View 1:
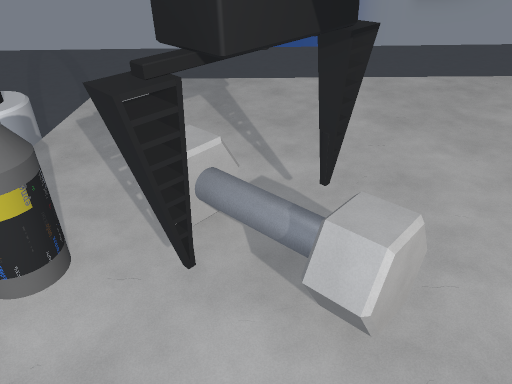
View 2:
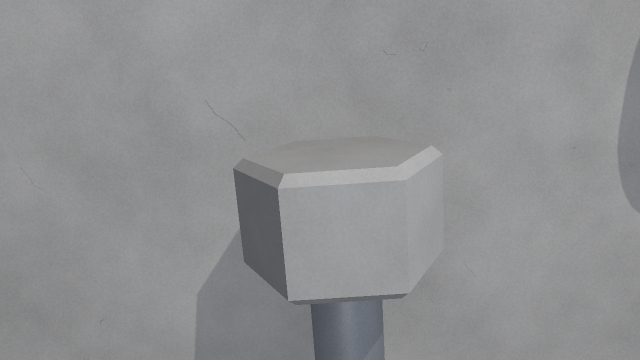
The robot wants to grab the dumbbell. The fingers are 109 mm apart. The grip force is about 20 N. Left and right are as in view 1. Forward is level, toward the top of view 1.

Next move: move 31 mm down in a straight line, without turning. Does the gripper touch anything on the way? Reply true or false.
true
